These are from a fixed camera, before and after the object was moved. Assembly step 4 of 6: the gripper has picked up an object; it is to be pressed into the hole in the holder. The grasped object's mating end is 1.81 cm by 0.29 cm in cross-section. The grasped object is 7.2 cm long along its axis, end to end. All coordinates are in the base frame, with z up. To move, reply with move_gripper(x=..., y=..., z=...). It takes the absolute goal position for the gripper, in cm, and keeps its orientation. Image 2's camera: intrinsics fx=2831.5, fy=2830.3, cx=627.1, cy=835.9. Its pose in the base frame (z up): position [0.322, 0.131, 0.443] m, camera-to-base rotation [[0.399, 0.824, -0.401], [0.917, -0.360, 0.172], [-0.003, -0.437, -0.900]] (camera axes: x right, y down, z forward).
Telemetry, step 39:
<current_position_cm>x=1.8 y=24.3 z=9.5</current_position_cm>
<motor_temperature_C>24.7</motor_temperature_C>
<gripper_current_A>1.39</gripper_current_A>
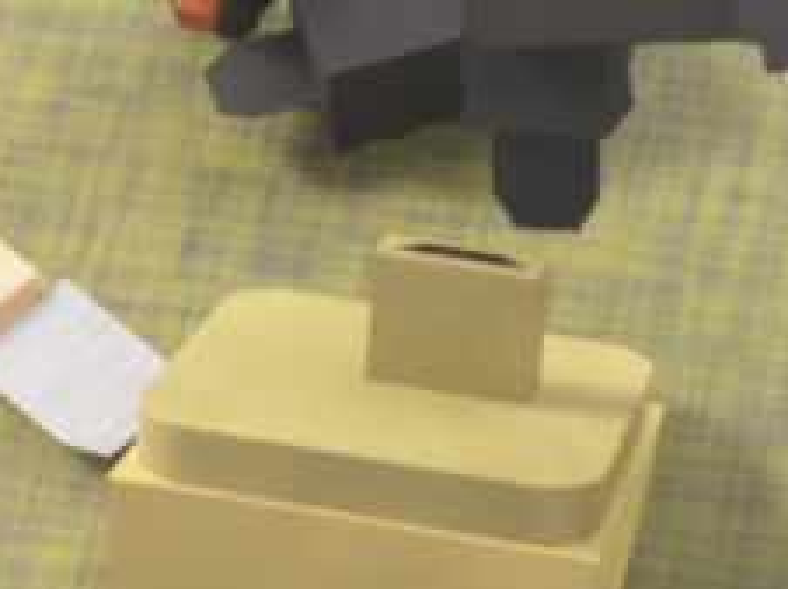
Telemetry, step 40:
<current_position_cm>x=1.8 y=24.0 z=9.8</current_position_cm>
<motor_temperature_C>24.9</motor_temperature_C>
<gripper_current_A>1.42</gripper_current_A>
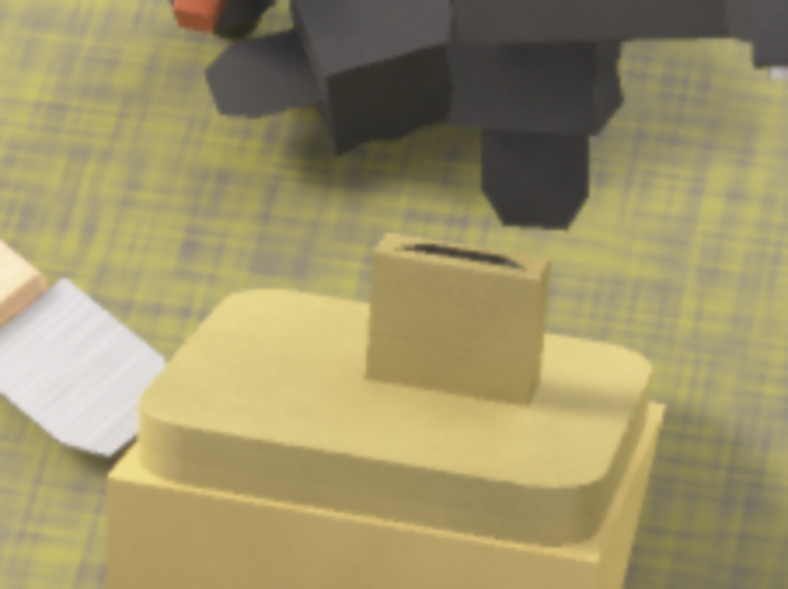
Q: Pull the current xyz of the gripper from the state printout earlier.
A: x=1.8 y=24.0 z=9.8
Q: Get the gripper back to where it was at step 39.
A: move_gripper(x=1.8, y=24.3, z=9.5)
